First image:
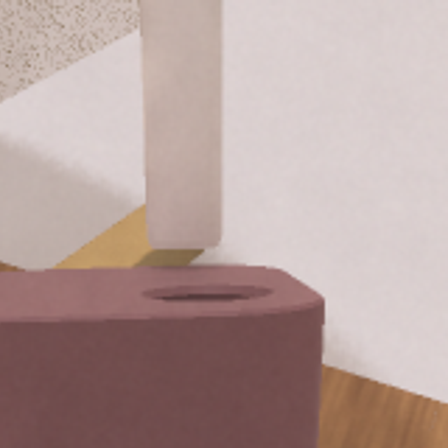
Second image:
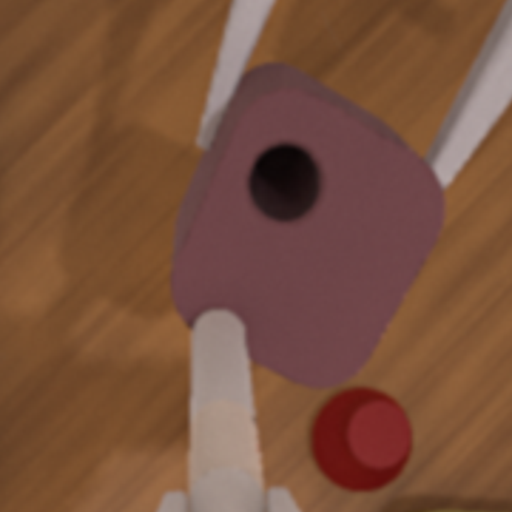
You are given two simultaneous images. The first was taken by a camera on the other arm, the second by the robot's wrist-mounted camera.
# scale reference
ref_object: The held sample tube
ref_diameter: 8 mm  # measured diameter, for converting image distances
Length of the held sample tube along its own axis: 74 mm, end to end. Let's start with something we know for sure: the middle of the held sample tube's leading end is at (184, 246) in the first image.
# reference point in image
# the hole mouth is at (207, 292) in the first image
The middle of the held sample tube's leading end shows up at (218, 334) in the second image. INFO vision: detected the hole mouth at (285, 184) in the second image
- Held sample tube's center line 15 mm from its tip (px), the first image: (182, 83)
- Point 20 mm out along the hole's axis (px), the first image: (206, 17)
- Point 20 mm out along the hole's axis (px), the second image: (296, 216)
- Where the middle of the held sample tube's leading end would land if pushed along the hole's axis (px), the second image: (218, 329)
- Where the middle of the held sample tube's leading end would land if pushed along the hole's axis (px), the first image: (184, 267)

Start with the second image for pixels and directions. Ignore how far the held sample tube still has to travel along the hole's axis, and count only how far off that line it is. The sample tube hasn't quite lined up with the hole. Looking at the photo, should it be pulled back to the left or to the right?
It should be pulled back to the right.

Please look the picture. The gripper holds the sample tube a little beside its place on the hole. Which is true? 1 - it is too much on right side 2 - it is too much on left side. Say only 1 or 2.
2

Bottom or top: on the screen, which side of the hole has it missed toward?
bottom

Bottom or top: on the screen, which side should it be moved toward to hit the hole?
top
